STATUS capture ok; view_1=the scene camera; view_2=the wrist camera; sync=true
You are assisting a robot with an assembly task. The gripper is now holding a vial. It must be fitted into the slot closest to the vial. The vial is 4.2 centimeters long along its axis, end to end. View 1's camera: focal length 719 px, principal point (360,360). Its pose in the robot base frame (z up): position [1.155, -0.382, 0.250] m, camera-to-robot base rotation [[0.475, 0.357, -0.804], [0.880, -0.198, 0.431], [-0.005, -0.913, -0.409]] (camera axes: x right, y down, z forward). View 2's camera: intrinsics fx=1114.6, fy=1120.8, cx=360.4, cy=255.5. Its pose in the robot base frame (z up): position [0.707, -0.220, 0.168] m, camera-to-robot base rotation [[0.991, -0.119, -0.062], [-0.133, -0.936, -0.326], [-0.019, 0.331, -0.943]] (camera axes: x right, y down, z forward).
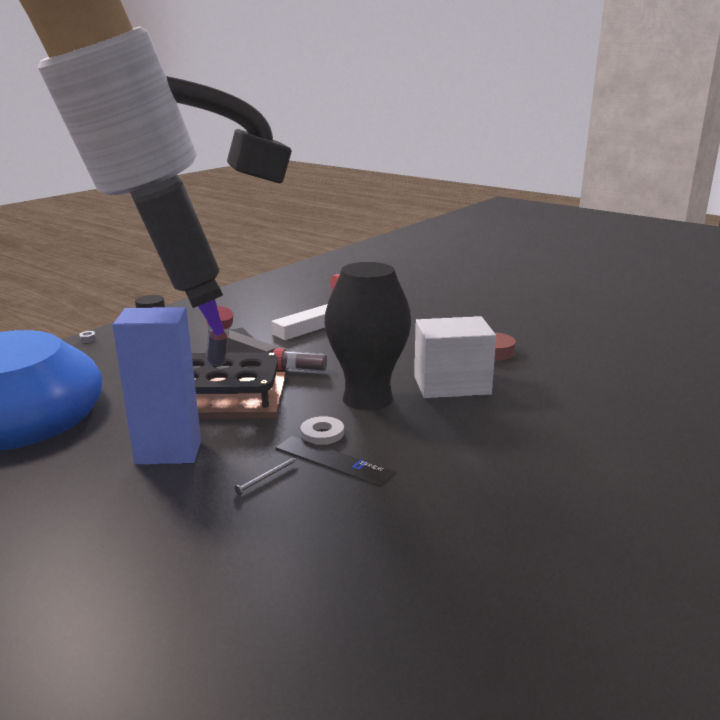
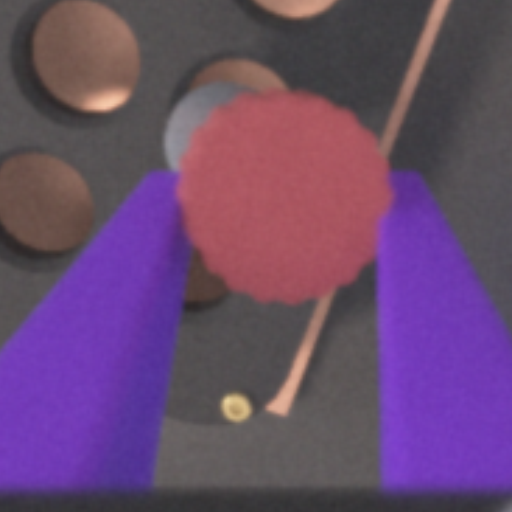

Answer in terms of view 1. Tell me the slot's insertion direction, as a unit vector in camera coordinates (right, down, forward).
[0.01, 0.91, 0.41]
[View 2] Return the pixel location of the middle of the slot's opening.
(236,119)
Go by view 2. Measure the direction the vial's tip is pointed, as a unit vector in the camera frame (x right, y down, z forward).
[-0.25, -0.22, 0.94]
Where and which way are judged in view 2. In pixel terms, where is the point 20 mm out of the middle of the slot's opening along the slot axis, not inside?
(215,157)
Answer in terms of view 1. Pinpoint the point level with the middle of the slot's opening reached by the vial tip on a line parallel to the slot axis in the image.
(217,375)
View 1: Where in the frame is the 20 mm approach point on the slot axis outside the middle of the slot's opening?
(215,350)
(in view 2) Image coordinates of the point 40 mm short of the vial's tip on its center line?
(286,196)
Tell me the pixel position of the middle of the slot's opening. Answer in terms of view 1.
(217,375)
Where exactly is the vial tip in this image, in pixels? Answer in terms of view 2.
(224,141)
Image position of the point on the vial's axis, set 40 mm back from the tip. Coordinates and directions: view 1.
(220,316)
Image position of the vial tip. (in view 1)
(215,361)
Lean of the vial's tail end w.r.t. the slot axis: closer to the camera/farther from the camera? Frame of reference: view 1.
Closer
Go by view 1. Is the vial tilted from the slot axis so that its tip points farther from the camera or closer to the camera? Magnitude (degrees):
Farther, 15 degrees
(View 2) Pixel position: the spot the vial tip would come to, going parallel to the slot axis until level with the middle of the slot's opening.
(236,120)
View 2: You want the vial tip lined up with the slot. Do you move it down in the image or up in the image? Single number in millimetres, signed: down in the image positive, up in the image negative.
-0.1
